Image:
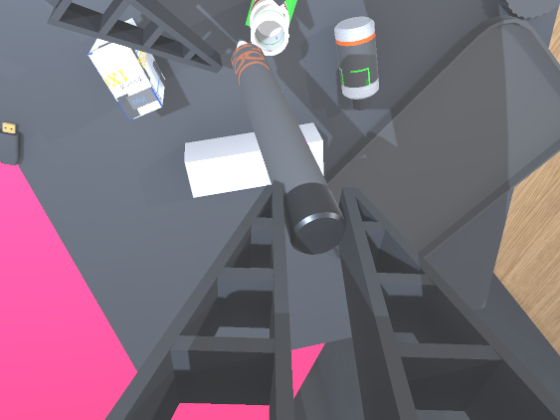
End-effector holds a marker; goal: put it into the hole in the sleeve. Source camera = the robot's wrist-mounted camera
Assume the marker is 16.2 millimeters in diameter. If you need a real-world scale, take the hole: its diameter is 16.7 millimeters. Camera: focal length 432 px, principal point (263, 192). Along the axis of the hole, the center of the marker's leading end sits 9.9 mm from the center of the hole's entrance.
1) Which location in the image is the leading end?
(240, 40)

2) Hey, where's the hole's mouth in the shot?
(269, 36)

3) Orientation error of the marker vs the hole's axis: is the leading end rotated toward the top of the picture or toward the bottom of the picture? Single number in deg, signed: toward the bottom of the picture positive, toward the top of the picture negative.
-7

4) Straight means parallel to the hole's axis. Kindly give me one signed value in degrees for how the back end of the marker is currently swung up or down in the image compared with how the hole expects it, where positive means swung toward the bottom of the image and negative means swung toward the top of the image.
+7°

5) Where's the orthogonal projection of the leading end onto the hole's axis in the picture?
(269, 40)

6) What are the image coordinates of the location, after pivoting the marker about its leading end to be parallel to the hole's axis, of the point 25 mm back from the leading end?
(237, 53)

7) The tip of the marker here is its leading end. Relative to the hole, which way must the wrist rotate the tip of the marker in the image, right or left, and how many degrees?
Right, 11 degrees

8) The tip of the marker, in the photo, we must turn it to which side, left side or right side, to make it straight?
right

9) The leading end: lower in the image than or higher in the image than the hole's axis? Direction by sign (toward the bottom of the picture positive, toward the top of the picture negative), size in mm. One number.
-0.1

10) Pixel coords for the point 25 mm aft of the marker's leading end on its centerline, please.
(247, 59)

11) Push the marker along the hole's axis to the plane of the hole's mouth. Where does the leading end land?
(241, 36)
